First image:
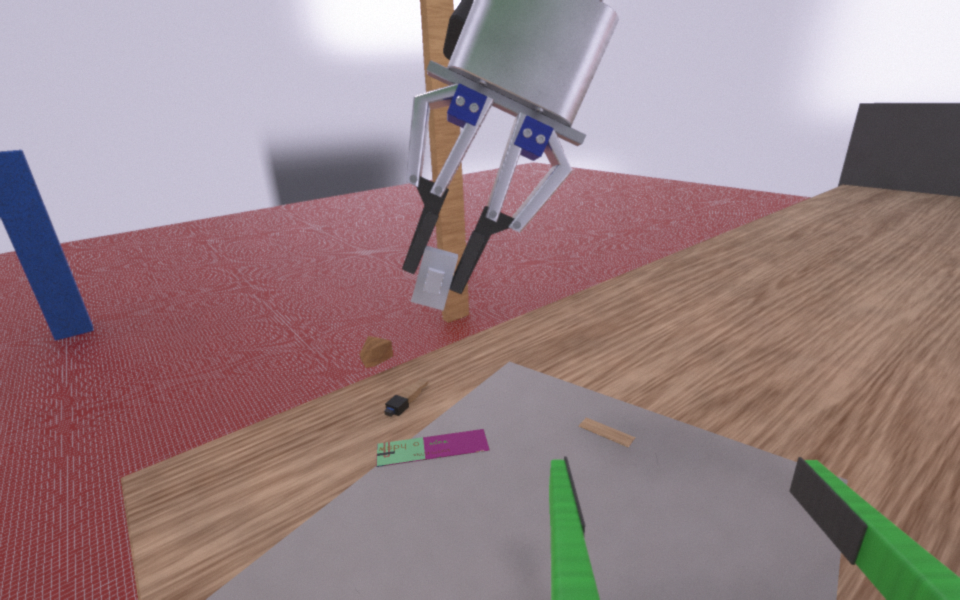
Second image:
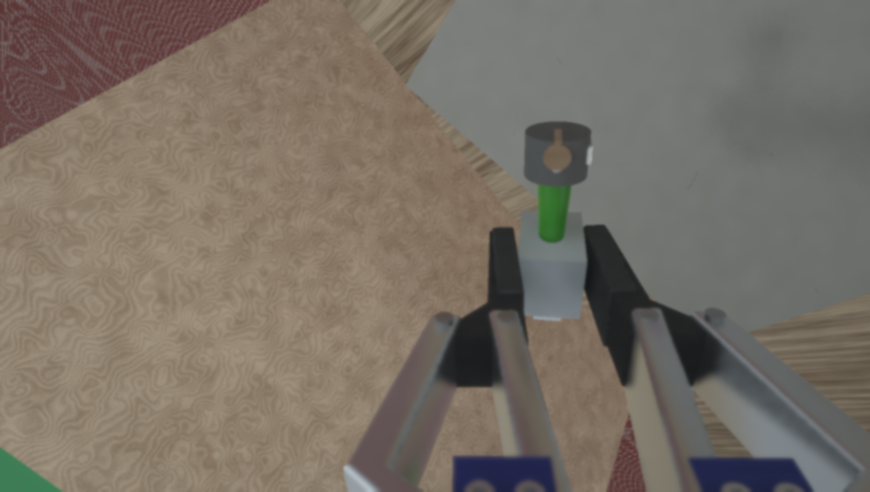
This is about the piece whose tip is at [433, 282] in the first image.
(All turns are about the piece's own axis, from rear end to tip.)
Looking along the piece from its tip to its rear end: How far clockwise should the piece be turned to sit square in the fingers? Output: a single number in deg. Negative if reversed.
7.8

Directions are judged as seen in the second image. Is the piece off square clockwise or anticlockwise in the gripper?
Clockwise

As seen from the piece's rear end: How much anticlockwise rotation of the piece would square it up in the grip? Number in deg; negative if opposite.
7.8
